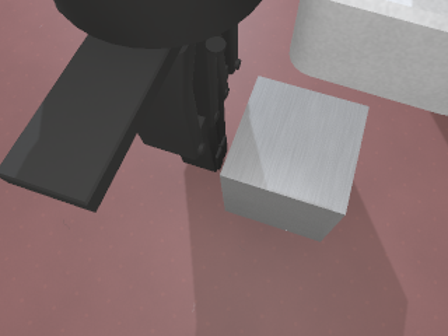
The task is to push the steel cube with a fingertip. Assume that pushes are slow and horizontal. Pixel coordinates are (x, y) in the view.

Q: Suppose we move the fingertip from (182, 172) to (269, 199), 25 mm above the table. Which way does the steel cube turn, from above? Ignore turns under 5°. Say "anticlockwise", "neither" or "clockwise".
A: anticlockwise
